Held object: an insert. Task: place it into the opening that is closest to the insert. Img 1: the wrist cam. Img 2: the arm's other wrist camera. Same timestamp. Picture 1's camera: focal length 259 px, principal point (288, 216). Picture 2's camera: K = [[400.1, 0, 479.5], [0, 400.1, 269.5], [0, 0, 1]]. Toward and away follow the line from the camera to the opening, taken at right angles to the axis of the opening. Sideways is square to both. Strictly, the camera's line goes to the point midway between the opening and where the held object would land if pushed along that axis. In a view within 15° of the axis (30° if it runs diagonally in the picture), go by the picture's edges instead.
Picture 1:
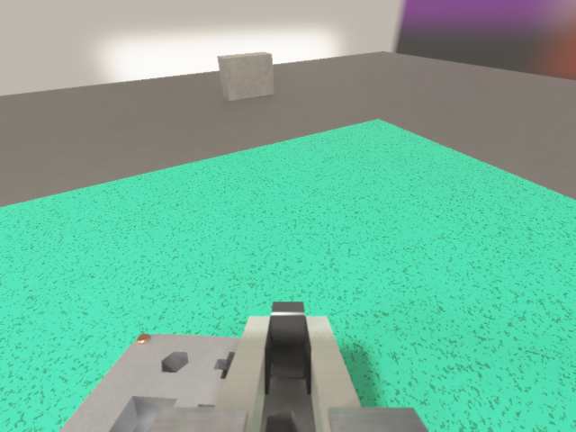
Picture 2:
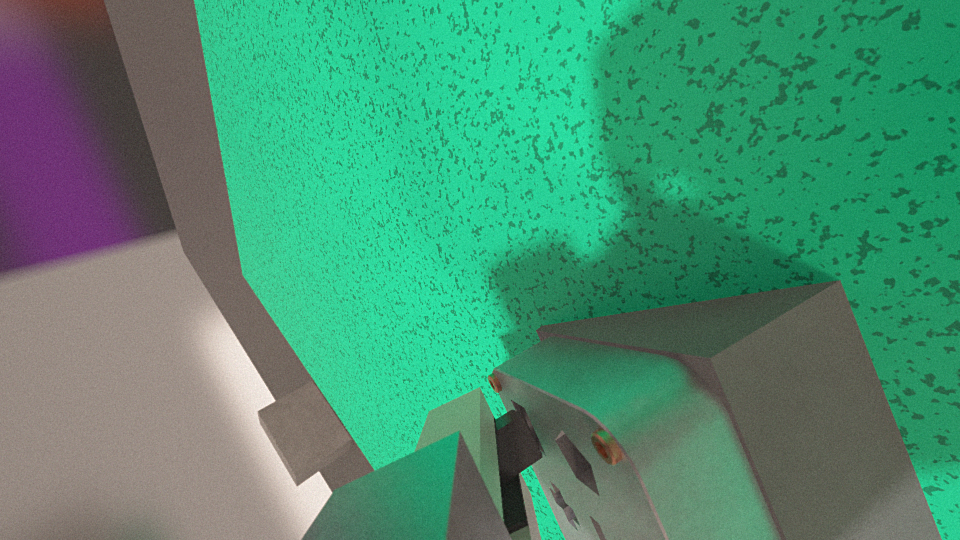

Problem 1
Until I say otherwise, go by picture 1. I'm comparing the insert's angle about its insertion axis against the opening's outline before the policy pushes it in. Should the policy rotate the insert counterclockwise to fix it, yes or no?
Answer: No.
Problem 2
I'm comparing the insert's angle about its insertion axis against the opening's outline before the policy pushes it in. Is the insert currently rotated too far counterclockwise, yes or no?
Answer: Yes.
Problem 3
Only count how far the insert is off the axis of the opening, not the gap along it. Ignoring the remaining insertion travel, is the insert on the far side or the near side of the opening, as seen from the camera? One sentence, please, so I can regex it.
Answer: It is on the near side.
